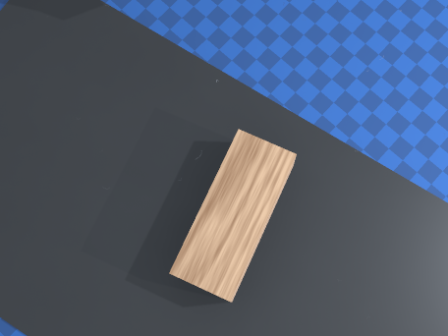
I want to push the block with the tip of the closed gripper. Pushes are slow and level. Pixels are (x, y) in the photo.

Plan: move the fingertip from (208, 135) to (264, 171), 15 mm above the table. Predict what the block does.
It slides, and turns clockwise by about 30° (seen from above).
